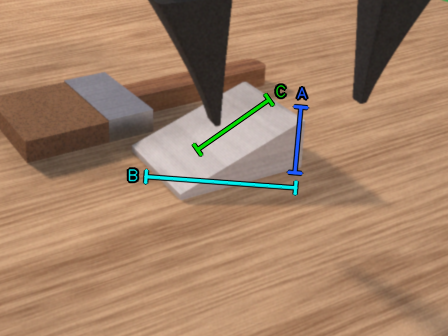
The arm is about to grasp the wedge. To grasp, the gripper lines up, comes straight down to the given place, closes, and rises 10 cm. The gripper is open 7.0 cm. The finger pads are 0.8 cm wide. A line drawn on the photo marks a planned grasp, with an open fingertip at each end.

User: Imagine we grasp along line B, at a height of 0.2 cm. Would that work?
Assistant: No
